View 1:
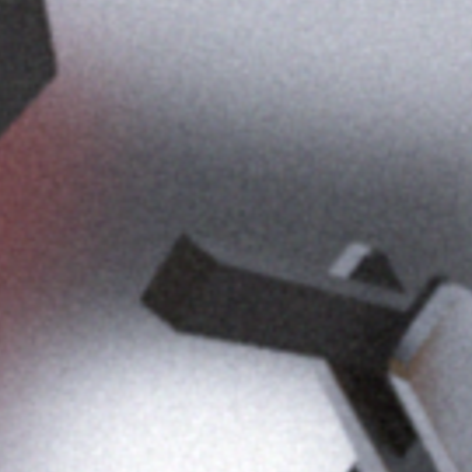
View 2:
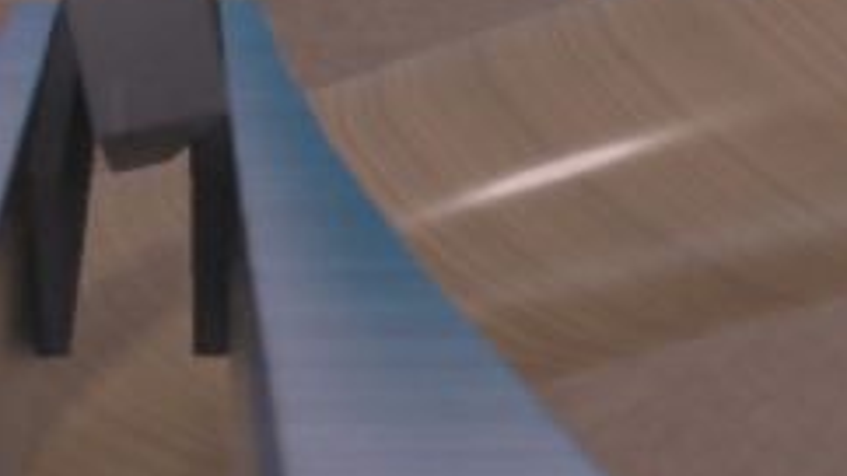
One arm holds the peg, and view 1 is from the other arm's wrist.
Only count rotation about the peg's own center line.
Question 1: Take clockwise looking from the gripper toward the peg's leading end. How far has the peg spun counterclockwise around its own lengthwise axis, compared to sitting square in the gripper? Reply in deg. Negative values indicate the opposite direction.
12
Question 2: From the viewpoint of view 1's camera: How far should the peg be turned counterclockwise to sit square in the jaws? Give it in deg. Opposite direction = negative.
12
